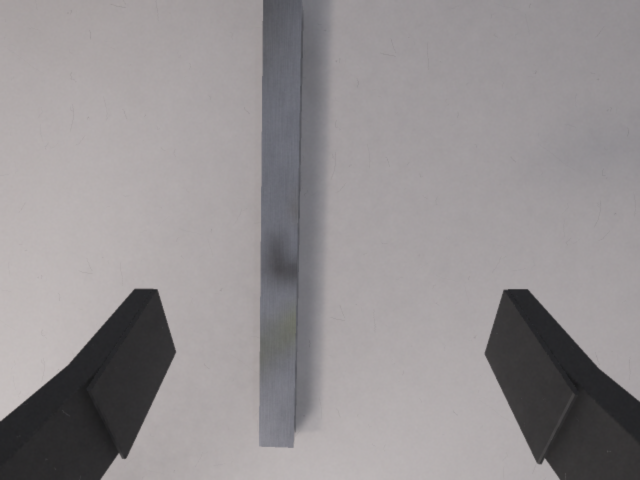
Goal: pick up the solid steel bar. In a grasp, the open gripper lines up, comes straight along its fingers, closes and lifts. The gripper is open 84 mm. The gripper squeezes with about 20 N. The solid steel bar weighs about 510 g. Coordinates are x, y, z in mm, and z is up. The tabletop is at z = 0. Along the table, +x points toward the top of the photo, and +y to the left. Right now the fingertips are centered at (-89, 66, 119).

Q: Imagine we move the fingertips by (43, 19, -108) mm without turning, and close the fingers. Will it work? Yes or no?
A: Yes

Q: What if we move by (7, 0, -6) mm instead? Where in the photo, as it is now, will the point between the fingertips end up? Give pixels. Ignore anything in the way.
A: (328, 292)

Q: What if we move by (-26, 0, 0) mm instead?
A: (328, 417)

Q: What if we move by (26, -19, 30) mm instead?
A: (439, 230)
